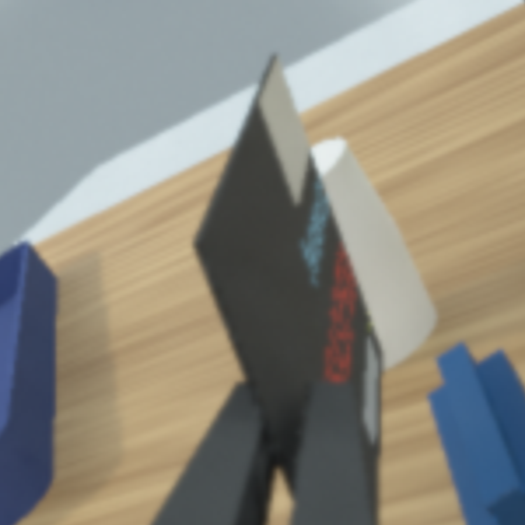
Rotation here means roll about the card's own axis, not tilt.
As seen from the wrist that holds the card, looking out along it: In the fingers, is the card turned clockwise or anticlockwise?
anticlockwise
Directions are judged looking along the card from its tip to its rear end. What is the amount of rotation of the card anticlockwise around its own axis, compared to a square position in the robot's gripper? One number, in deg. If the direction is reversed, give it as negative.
-18
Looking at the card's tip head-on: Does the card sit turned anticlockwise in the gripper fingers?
no
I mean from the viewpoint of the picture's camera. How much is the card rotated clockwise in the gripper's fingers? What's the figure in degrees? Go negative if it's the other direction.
-18
